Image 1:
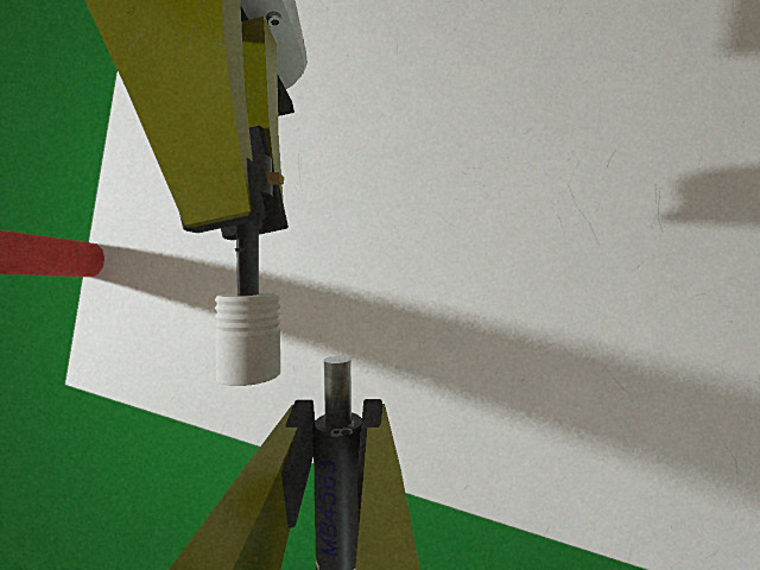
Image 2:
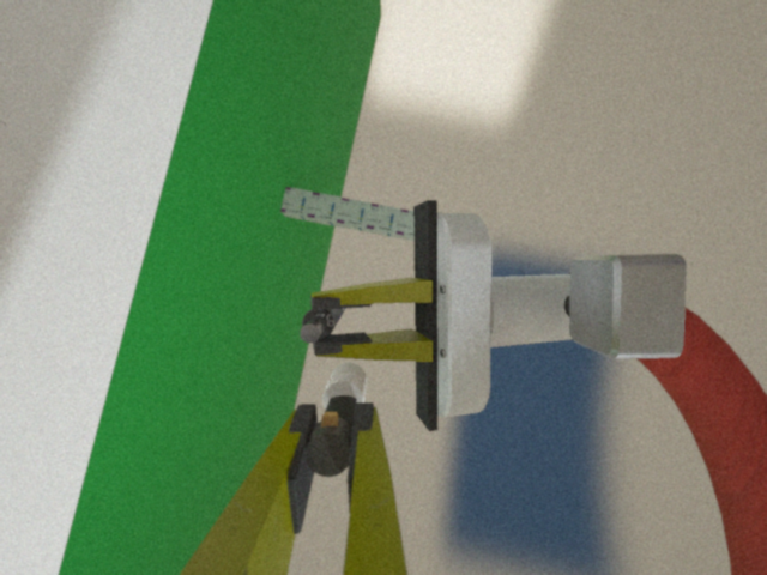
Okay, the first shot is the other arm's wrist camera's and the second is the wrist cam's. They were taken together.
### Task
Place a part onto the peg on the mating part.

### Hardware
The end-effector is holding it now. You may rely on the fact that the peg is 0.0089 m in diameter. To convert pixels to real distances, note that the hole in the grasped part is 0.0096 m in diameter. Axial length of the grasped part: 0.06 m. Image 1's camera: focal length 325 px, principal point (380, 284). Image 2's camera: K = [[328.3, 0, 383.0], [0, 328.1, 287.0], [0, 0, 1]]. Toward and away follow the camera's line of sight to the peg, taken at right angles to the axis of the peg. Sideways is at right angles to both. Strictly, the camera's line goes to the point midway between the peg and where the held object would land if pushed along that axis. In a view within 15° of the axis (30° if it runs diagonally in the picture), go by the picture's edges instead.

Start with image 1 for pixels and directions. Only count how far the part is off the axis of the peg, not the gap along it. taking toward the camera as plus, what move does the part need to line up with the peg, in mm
-11 mm

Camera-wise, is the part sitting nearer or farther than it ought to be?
nearer

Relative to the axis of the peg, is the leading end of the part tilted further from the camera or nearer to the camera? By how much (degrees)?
0°

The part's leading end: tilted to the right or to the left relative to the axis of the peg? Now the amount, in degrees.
1° left

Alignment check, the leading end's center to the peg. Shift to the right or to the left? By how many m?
0.026 m right

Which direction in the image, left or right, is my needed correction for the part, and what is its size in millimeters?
Right, 26 mm
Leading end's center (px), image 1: (249, 375)
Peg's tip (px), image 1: (337, 359)
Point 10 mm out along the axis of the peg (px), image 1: (336, 329)
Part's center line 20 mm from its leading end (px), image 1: (248, 304)
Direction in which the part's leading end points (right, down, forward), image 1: [-0.01, 1.00, 0.04]
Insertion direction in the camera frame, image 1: [0.01, 1.00, 0.05]
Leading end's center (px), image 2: (348, 379)
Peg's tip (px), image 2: (309, 333)
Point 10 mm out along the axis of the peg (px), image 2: (305, 339)
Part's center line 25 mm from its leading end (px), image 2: (342, 402)
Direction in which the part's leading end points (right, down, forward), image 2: [-0.01, -0.07, 1.00]
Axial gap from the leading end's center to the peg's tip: 0.000 m
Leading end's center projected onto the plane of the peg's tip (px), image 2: (348, 379)
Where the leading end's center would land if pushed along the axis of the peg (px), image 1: (249, 377)
